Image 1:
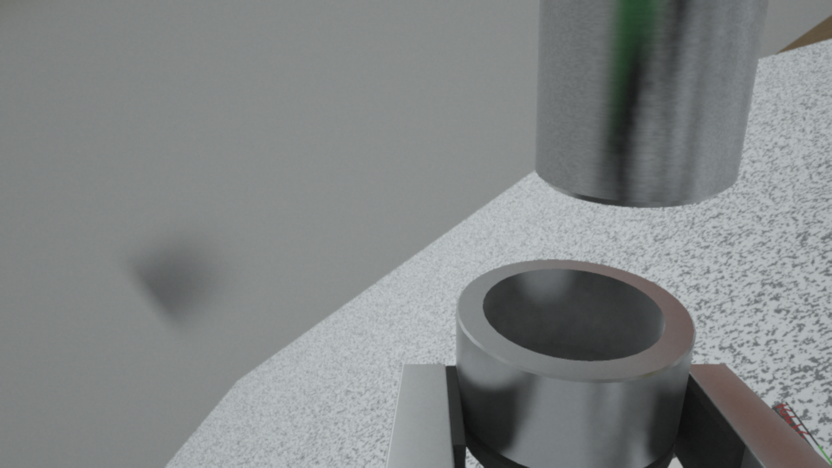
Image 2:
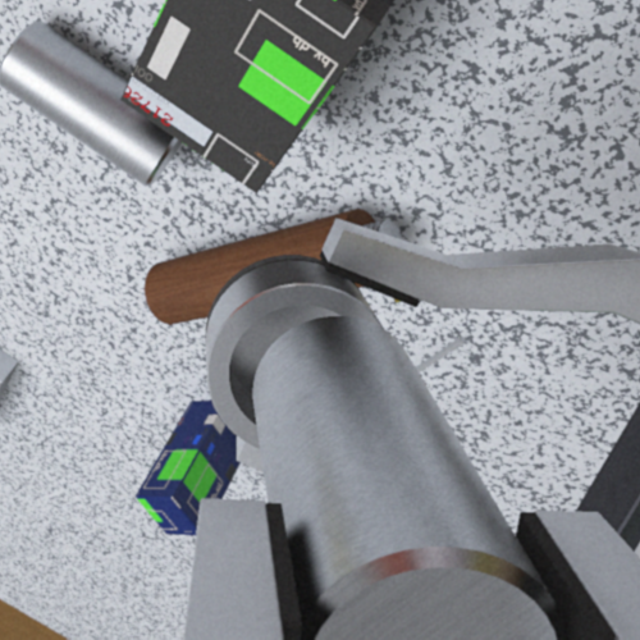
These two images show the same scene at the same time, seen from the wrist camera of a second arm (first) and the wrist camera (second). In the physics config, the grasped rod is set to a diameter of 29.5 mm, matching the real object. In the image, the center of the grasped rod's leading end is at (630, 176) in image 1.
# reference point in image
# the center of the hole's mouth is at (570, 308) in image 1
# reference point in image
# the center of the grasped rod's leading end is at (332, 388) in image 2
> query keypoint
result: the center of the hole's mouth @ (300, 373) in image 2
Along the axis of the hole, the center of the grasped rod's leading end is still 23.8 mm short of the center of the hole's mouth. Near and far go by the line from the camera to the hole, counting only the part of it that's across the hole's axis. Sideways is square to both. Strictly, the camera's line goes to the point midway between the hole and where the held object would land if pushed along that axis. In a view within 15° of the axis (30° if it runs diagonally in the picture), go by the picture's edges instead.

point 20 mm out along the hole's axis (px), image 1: (580, 200)
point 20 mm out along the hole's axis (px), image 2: (312, 413)
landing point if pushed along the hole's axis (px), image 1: (614, 307)
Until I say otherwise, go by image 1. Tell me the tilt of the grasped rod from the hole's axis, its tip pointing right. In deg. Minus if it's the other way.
2
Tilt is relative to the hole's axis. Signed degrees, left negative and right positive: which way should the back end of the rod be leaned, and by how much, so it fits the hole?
+2°
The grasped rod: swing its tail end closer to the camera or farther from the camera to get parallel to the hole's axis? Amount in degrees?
farther, 1°
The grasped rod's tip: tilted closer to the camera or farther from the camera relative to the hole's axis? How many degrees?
farther, 1°
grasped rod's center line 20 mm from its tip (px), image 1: (642, 43)
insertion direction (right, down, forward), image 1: [0.03, 0.92, 0.40]
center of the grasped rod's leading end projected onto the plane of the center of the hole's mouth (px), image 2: (315, 343)
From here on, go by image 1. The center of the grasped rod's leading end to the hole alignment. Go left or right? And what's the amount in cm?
left, 0.71 cm
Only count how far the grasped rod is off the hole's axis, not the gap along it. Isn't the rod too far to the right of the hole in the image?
Yes
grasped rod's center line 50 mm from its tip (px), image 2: (391, 555)
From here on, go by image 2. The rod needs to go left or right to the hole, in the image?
Left
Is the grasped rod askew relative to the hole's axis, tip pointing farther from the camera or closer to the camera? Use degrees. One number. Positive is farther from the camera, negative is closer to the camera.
-2
